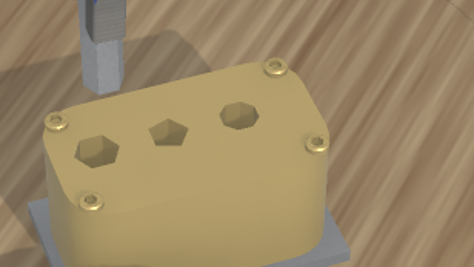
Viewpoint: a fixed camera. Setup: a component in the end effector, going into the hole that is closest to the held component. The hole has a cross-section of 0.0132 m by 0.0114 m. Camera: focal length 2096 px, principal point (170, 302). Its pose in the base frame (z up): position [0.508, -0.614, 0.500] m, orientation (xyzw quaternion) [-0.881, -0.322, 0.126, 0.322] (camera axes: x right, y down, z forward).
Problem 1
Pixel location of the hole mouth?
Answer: (96, 151)
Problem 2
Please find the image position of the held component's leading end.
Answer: (103, 82)
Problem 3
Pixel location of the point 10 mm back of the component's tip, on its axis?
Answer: (102, 54)
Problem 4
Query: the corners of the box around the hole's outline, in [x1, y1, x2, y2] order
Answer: [74, 135, 119, 167]
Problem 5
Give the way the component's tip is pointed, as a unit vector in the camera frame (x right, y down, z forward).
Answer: [0.01, 0.65, 0.76]
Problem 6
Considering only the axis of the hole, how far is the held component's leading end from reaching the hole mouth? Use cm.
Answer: 2.85 cm
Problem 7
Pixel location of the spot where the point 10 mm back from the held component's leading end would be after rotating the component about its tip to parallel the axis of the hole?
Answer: (102, 54)
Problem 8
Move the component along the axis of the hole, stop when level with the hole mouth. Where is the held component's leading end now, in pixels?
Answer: (107, 158)
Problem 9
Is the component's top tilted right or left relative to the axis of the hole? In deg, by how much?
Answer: 0 degrees
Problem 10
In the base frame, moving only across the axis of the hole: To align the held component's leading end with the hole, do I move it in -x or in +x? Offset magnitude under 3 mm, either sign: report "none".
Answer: -x
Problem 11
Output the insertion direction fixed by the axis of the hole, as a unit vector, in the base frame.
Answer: [0.00, 0.00, -1.00]
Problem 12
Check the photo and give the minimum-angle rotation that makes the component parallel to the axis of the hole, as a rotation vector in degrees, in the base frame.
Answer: [0, 0, 0]
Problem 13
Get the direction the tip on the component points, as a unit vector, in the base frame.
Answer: [0.00, 0.00, -1.00]
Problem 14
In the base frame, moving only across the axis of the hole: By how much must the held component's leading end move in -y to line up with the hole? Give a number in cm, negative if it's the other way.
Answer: -0.01
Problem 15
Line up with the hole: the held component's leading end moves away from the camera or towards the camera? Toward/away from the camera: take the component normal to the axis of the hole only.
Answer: away
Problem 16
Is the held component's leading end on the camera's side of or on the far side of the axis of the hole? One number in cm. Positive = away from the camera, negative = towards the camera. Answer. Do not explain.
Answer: -0.29
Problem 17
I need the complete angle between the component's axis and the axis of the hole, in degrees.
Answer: 0
